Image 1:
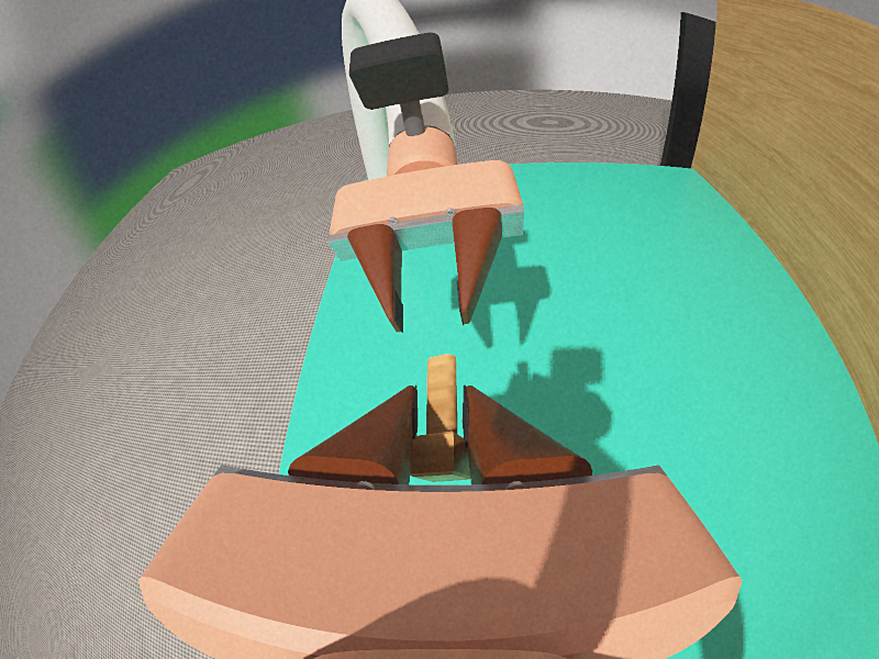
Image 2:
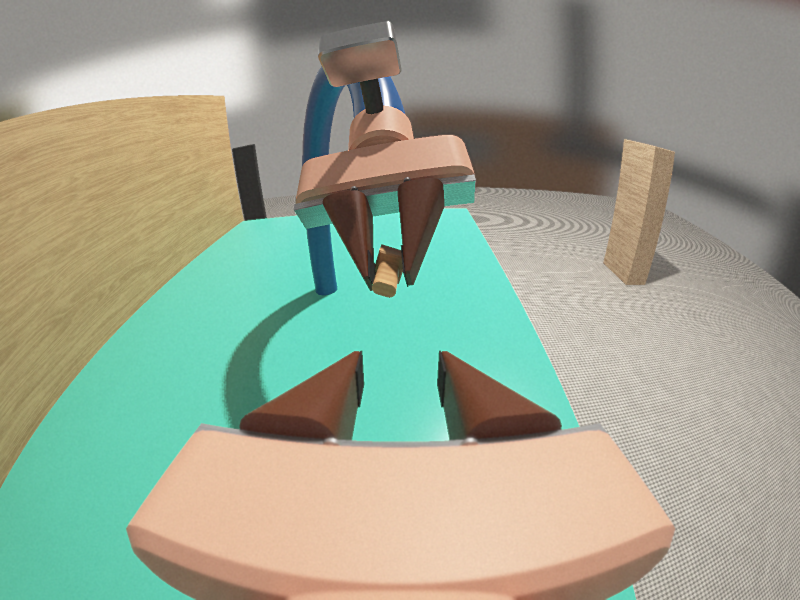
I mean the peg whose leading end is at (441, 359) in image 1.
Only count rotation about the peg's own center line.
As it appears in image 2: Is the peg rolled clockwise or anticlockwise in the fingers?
clockwise
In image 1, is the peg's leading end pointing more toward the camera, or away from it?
away
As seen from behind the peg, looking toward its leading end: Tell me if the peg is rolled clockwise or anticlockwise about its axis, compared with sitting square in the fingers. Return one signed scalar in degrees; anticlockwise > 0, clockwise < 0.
26.3
